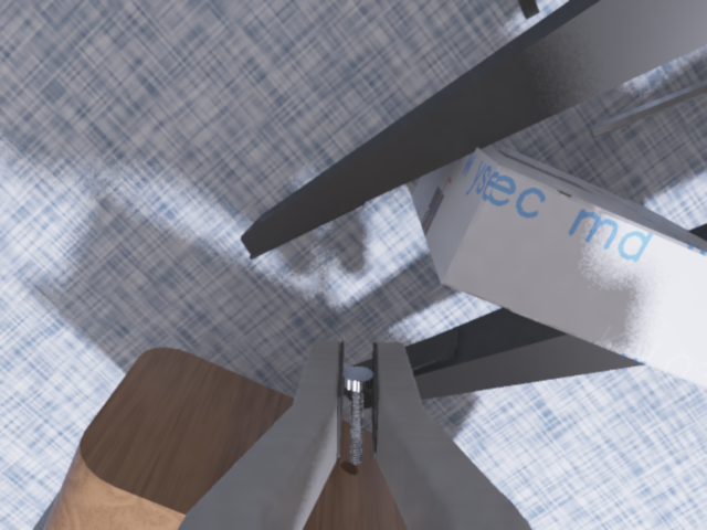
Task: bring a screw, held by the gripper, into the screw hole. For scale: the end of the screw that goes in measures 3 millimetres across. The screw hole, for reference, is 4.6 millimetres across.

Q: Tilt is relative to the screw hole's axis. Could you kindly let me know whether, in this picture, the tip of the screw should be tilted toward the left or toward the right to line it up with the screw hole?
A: The tip should be tilted toward the left.
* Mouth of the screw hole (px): (350, 466)
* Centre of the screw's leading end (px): (355, 461)
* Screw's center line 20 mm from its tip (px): (357, 387)
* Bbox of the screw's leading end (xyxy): [349, 457, 361, 465]
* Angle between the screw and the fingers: 90°
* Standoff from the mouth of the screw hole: 0.17 cm
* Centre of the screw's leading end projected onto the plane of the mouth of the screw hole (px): (352, 466)
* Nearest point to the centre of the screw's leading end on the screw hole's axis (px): (353, 461)
